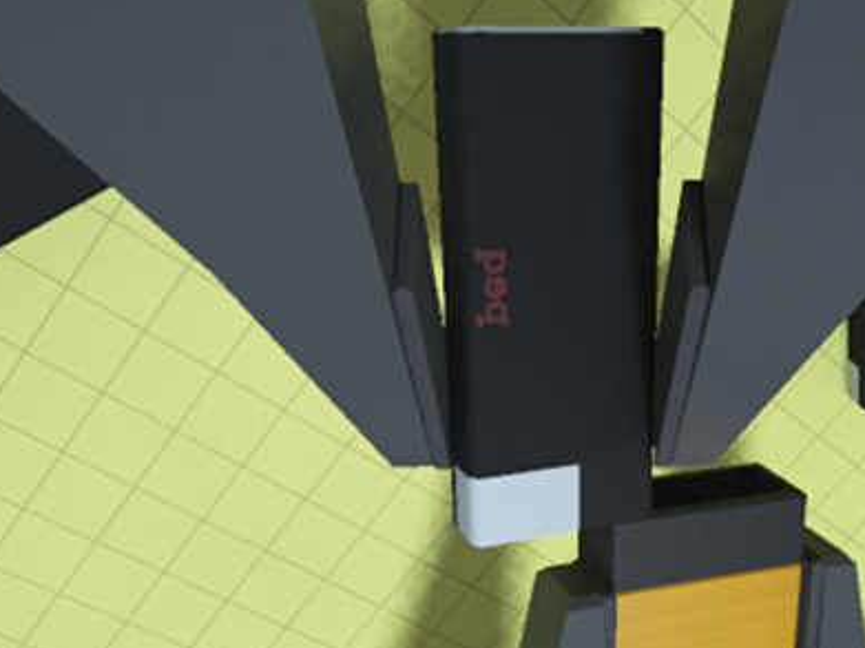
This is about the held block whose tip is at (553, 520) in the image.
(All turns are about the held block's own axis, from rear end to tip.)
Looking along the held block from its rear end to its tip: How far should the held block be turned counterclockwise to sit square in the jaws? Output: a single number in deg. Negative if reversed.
-23
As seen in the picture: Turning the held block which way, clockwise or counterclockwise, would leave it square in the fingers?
clockwise
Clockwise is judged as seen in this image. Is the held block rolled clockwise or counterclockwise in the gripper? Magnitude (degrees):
23° counterclockwise
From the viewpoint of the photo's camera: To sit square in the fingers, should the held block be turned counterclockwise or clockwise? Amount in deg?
23° clockwise
